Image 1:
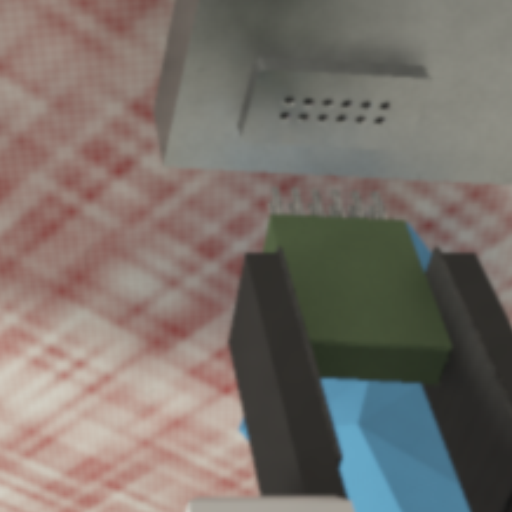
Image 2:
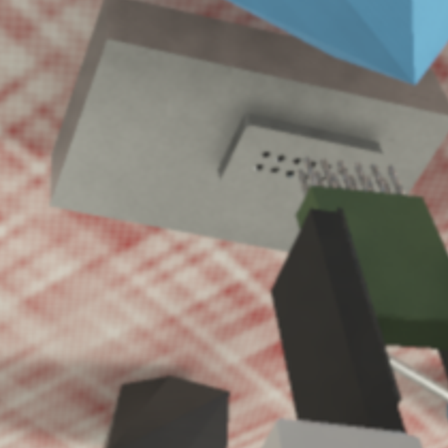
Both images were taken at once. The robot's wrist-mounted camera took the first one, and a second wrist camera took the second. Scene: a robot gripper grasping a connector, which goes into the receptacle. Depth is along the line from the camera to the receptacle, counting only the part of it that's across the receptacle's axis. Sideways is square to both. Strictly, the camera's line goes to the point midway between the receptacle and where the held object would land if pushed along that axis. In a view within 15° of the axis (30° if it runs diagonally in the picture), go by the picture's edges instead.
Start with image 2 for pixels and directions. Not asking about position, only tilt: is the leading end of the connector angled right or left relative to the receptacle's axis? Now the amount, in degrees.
1° left

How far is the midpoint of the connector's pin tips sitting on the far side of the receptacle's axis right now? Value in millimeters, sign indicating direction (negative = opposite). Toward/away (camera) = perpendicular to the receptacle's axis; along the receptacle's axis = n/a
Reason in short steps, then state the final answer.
Image 2: leading end at (345, 169), receptacle at (301, 169)
Image 1: leading end at (322, 199), receptacle at (334, 111)
Let g be the gap along the axis, d the offset away from image 2's camera, and s the offset to the right in image 2
s ≈ 6.0 mm
In image 2 it looks 1.6 mm out along the axis: 0.69 g + 0.72 d - 0.02 s = 1.6
In image 1 it looks 10.2 mm out along the axis: 0.68 g - 0.73 d + 0.08 s = 10.2
Solving: g = 8.3 mm, d = -5.6 mm
Final answer: -5.6

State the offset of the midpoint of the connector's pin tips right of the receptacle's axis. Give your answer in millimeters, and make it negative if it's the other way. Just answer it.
6.0

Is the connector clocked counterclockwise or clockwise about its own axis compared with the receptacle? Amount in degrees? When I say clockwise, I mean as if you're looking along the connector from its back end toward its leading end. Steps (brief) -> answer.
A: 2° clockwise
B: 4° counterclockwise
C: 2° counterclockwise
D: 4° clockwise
Across its leading end, its midline runs from (303, 165) to (386, 174)
Matched to the receptacle, that would run from (304, 163) to (385, 176)
So it's rolled about 4° counterclockwise
Final answer: B

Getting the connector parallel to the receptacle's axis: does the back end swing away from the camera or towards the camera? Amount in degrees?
5° towards

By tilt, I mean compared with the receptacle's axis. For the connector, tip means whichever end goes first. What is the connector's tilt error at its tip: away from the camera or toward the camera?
The tip is off by 5° toward the camera.

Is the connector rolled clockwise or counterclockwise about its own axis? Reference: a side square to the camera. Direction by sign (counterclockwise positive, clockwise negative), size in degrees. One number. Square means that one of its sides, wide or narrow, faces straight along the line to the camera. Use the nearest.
-35
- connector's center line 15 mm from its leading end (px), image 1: (346, 283)
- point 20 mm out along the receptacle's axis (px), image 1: (377, 221)
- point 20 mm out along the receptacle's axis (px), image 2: (330, 268)
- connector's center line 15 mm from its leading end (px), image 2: (377, 254)
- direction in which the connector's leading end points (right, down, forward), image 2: [-0.06, -0.64, 0.77]
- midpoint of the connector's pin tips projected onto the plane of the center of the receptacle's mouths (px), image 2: (332, 132)
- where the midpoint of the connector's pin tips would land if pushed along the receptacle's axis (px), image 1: (308, 156)

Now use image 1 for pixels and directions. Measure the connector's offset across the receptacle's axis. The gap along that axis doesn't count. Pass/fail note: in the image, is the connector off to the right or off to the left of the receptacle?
Off to the left

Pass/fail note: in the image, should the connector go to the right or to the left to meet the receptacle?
To the right
